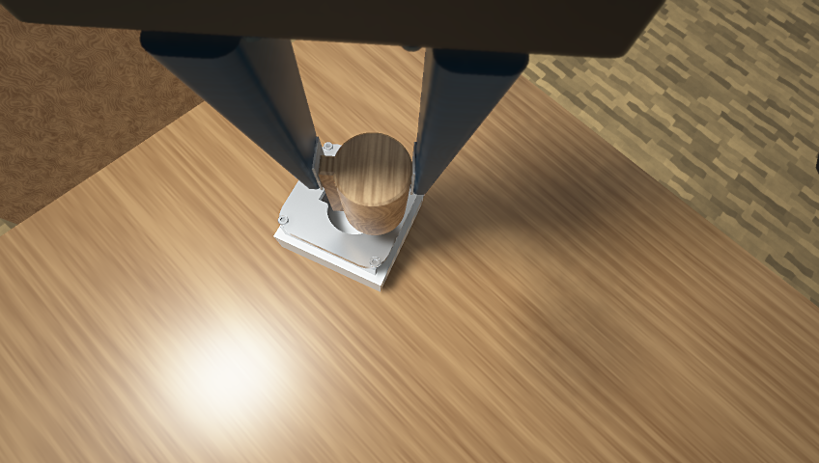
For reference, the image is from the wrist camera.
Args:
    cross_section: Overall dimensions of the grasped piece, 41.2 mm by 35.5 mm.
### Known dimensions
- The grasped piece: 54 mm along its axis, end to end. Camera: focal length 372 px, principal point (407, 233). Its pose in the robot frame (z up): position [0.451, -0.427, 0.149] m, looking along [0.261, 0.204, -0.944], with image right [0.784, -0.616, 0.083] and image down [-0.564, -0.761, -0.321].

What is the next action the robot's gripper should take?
Swing the grasped piece's tail end 4 degrees away from the viewer, pivoting on its bottom. Roll it 22 degrees clockwise, as seen from its tail end. Shift the grasped piece 12.1 mm to the left and 10.2 mm away from the viewer. Then guide it straight in.

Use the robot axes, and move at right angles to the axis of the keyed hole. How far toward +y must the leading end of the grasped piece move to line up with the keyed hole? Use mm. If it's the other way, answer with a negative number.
15.0

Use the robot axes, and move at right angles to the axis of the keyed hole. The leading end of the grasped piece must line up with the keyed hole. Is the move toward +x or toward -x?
-x

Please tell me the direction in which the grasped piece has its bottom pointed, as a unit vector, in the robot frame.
[0.06, 0.05, -1.00]

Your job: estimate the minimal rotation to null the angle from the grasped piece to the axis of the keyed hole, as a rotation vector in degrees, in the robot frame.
[-3, 3, 0]

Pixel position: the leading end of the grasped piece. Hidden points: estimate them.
(374, 206)

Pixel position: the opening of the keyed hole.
(355, 208)

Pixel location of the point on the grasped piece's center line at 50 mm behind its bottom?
(373, 170)

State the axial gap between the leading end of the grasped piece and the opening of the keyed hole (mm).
25.2 mm

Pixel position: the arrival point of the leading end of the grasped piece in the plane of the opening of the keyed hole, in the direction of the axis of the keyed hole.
(374, 221)

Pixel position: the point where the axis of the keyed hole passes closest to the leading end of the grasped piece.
(352, 191)

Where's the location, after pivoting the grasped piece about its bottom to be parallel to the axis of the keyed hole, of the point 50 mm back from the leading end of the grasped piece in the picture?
(374, 163)

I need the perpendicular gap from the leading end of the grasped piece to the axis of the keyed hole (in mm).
15.8 mm
